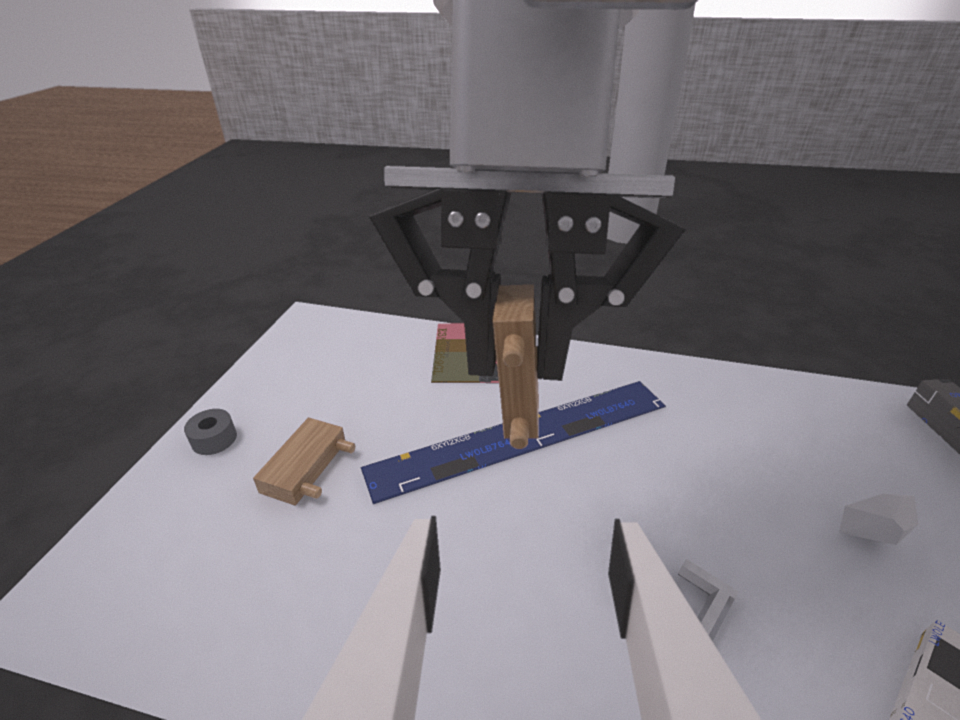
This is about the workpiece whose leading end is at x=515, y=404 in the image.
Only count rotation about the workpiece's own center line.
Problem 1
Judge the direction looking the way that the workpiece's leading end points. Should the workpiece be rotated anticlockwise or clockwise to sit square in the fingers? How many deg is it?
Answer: Anticlockwise, 6 deg

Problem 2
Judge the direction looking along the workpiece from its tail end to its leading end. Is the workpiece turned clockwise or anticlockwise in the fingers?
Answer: Clockwise

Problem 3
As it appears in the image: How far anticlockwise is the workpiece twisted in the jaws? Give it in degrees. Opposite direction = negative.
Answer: 6
